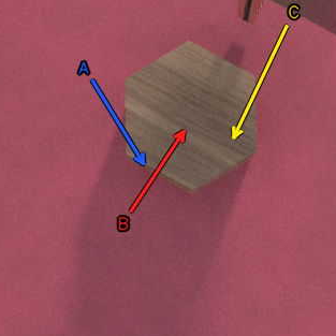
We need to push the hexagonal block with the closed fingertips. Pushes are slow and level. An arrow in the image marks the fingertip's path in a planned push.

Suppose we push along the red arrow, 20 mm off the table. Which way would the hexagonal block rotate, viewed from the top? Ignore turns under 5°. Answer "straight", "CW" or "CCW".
straight
